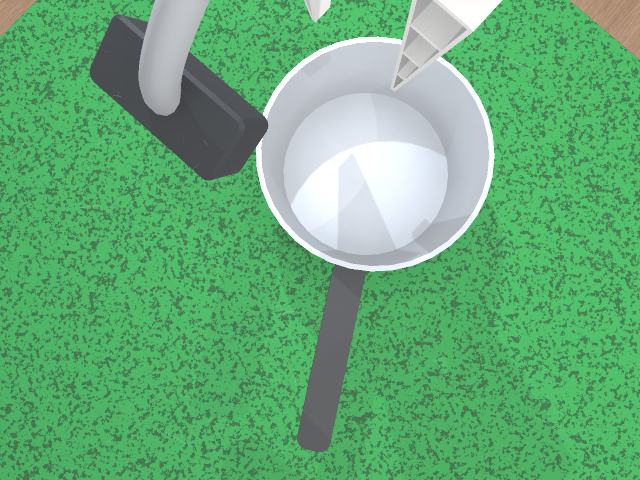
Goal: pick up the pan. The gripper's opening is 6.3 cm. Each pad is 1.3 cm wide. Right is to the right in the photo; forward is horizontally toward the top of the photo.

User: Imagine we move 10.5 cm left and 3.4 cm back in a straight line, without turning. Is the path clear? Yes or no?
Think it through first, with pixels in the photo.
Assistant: Path of the gripper's tip: (359, 47) to (190, 101)
Height above the table: 9.5 cm to 9.5 cm
Nothing is in the way.
Answer: Yes
